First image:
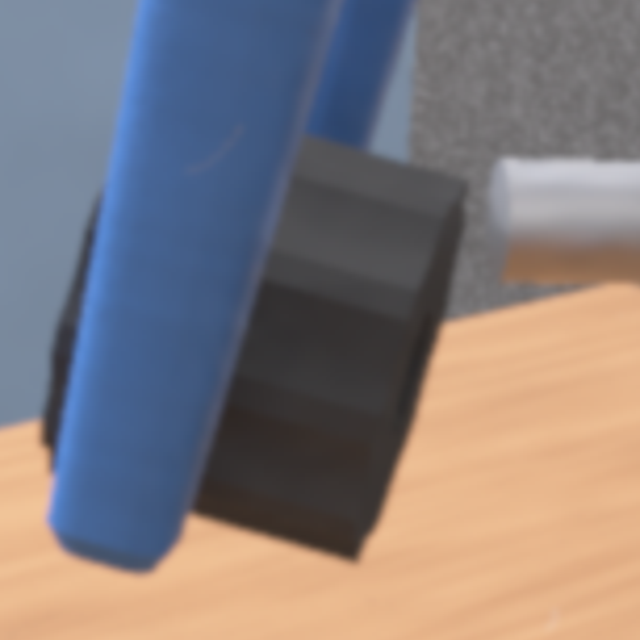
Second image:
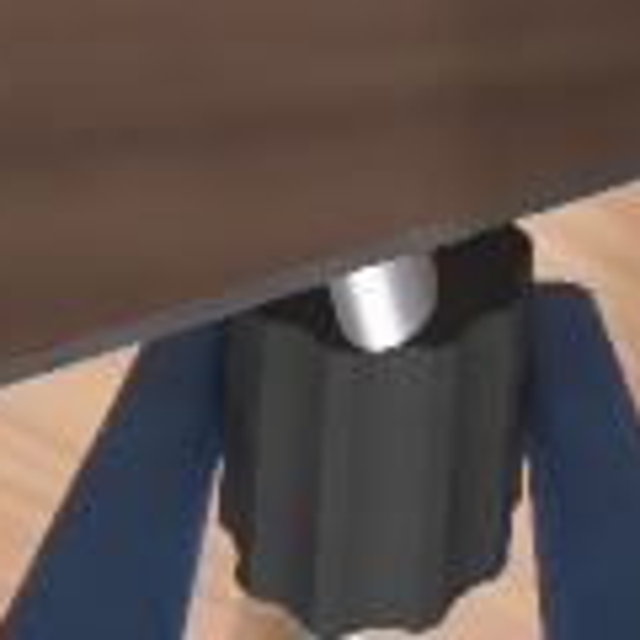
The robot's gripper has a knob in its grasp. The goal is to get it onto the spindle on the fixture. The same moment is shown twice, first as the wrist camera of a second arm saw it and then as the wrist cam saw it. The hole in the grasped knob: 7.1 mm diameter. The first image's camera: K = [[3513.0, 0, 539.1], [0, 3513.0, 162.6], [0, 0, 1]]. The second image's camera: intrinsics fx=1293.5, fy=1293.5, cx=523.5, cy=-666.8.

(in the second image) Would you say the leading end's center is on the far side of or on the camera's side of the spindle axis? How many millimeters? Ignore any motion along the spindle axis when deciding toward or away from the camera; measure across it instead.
Far side, 9 mm
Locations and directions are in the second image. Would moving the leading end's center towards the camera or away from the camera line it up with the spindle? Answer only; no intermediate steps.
Towards
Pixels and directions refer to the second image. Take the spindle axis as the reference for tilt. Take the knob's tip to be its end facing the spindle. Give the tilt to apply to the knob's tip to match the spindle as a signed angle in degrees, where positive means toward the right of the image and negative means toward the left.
-20°
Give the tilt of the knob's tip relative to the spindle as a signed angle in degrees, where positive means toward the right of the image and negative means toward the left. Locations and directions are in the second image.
+20°
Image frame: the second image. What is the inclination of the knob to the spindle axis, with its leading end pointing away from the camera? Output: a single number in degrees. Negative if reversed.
7
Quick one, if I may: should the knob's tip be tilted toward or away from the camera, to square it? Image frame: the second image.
Toward
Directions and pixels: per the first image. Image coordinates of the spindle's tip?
(498, 221)
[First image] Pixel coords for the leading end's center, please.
(412, 371)
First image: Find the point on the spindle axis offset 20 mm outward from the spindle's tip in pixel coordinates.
(136, 212)
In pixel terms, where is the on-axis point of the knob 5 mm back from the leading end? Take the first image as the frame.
(327, 347)
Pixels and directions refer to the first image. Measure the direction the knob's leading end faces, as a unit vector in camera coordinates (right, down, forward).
[0.96, 0.27, -0.07]
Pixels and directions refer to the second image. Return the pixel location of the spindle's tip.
(389, 300)
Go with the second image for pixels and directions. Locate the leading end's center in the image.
(385, 247)
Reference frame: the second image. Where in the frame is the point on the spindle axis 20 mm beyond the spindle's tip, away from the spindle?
(460, 542)
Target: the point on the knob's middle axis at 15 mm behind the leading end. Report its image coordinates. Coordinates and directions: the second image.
(374, 457)
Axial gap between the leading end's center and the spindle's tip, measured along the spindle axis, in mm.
4 mm
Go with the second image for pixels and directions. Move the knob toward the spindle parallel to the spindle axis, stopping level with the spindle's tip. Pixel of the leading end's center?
(372, 200)
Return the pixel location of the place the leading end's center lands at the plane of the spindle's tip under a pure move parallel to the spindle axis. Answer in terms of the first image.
(484, 372)
